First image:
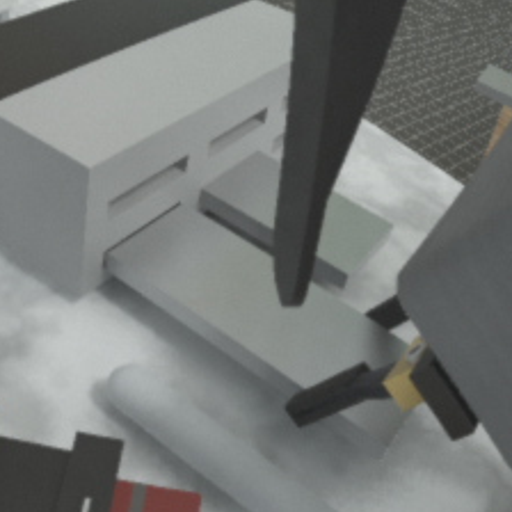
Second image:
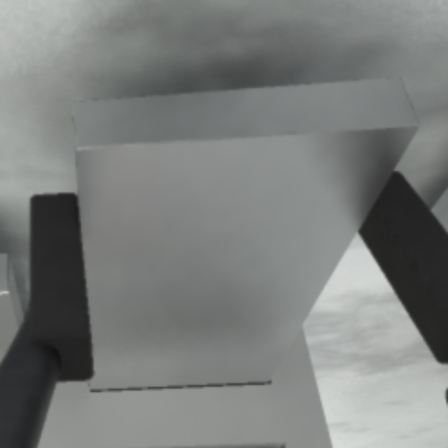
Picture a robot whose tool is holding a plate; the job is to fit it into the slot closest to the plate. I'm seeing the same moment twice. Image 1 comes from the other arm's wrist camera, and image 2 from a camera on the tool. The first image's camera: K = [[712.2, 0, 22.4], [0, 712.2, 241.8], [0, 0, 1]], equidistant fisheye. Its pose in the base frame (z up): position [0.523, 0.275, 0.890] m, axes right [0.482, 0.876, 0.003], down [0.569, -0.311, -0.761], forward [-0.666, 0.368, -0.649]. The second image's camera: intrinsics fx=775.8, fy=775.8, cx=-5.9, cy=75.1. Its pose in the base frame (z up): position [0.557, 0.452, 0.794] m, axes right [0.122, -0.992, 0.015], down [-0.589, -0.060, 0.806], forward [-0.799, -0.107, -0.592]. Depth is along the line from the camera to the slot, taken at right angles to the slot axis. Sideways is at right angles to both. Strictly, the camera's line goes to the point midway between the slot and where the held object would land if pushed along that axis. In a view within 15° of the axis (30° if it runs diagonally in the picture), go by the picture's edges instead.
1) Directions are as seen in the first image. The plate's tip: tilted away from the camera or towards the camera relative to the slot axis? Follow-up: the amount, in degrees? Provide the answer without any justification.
Towards, 1 degree
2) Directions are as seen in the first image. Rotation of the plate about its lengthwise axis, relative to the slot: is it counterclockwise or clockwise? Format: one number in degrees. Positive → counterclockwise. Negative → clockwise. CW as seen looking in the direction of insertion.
0
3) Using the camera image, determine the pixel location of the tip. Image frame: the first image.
x=145, y=234
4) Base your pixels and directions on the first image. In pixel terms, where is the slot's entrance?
x=143, y=234
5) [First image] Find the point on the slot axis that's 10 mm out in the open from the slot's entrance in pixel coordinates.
x=167, y=249
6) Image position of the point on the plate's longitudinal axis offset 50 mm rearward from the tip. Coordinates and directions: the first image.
x=274, y=318
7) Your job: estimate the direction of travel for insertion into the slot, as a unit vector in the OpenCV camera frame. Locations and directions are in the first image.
[-0.67, -0.48, 0.56]
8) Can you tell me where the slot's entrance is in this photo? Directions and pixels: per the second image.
x=177, y=370
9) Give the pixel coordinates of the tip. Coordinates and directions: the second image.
x=176, y=370
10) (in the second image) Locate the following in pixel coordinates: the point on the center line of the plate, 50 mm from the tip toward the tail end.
x=198, y=279
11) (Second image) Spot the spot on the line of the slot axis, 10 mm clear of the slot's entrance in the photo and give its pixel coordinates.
x=181, y=356
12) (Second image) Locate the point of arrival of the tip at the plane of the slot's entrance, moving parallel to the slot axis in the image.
x=175, y=370
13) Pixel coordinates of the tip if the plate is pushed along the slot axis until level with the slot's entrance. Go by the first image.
x=143, y=233
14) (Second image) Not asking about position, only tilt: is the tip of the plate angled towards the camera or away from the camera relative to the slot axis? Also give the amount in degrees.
Towards, 1 degree
